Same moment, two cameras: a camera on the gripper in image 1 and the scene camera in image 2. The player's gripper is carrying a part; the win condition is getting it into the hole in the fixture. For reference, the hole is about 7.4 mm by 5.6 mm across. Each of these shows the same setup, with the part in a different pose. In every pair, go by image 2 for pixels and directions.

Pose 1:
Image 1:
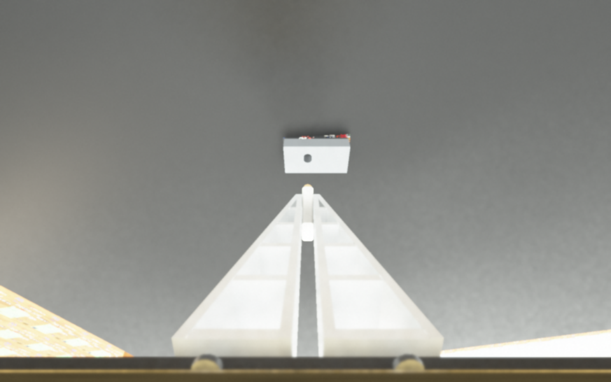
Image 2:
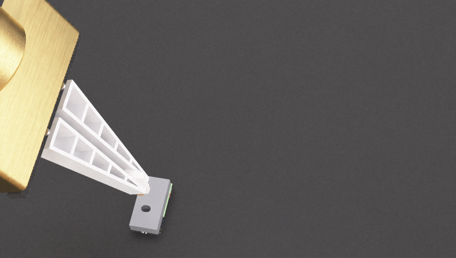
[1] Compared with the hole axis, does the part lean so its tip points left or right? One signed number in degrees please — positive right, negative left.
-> 0
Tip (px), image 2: [140, 192]
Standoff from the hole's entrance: 29.1 mm

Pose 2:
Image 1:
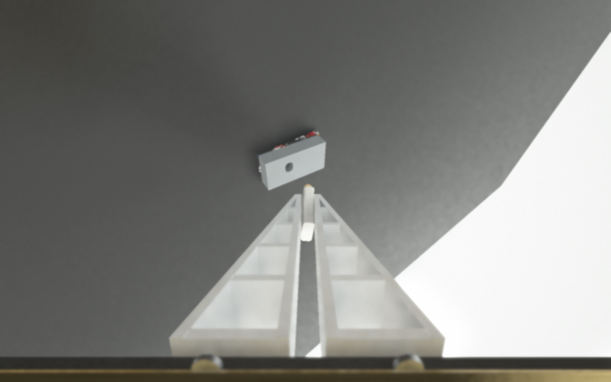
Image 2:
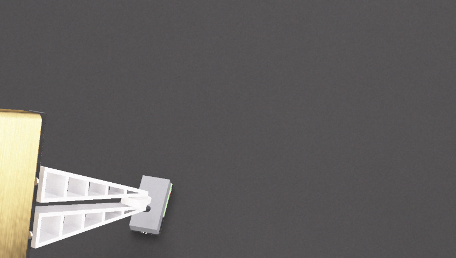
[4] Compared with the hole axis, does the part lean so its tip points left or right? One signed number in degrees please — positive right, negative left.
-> 18
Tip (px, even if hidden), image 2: [143, 196]
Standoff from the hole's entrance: 20.9 mm

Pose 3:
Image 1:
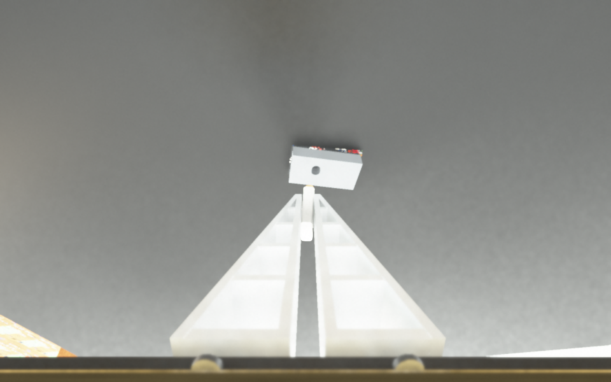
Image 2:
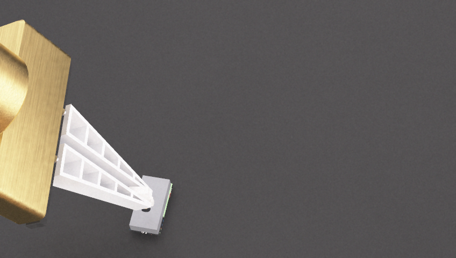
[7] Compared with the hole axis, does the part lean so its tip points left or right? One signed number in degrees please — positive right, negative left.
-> 2
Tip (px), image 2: [145, 205]
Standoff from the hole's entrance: 14.5 mm

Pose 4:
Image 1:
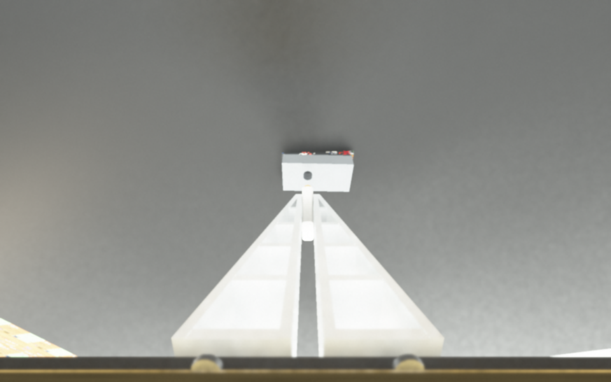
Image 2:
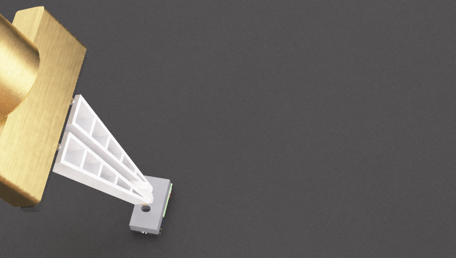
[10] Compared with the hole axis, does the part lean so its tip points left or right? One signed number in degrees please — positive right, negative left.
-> 0
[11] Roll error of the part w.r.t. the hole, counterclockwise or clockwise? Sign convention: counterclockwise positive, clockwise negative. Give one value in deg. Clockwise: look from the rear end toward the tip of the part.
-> 3
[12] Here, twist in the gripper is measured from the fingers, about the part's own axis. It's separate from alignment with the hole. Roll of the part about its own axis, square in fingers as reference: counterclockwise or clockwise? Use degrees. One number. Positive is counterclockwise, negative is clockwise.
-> 1
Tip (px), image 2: [144, 202]
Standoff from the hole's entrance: 11.6 mm

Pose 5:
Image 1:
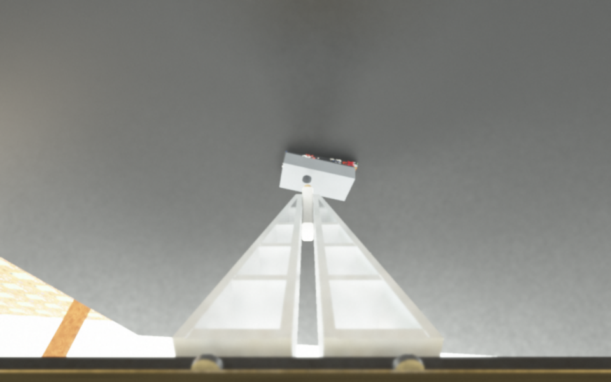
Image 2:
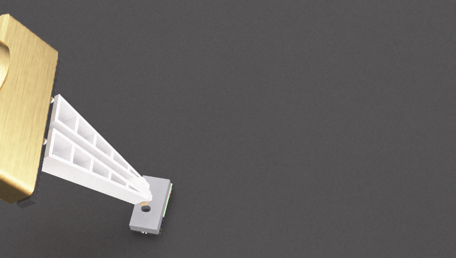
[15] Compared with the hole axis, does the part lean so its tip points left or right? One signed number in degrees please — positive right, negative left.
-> 3
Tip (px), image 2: [144, 203]
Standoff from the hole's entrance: 7.4 mm

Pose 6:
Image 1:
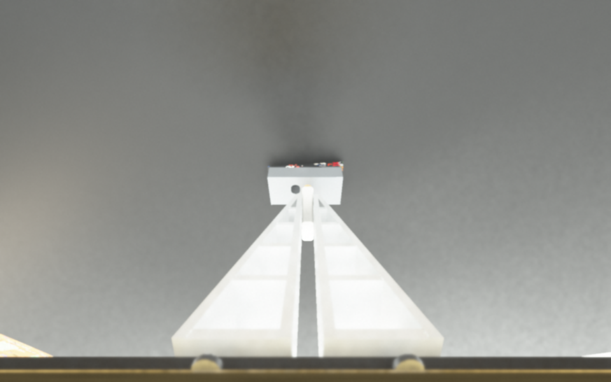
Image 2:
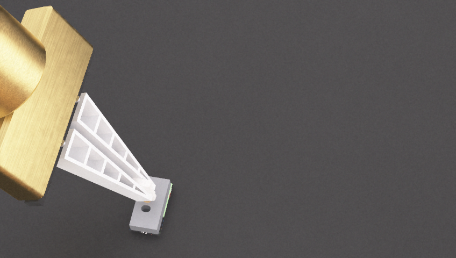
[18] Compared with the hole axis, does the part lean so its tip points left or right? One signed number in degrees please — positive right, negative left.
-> 0
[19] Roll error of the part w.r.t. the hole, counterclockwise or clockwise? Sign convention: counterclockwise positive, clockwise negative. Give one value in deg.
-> 0
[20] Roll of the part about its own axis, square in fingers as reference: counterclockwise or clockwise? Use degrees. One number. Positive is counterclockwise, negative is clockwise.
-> 0
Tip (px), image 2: [147, 199]
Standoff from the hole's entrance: 0.1 mm
